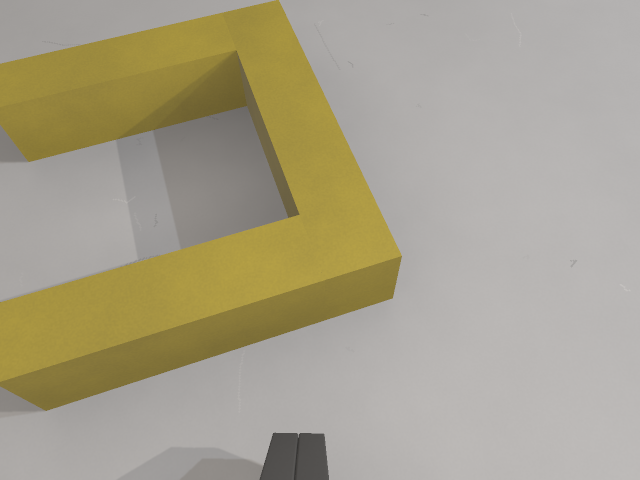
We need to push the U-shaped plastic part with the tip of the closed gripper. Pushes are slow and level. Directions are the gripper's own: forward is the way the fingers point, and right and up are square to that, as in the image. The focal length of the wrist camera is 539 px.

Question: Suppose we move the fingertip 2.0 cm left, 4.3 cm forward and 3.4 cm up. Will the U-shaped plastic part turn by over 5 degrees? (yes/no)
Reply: no

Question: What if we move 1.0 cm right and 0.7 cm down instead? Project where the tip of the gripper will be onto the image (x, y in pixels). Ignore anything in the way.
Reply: (335, 475)
